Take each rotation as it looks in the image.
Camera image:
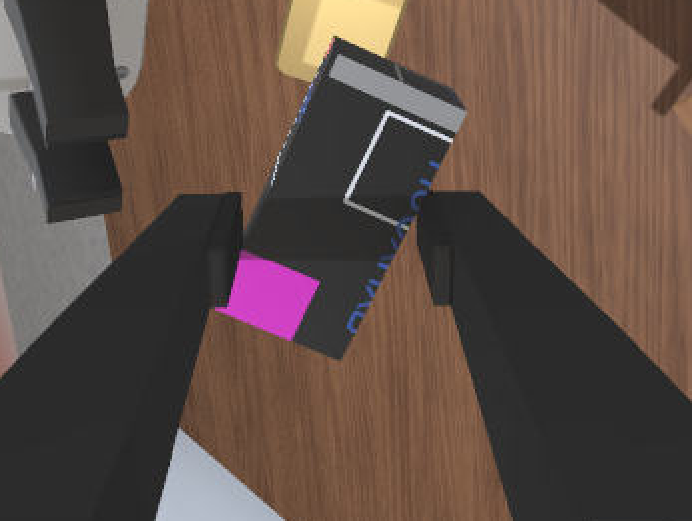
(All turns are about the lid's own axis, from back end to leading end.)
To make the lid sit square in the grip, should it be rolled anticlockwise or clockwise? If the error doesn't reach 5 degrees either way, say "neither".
Anticlockwise
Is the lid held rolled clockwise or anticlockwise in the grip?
Clockwise
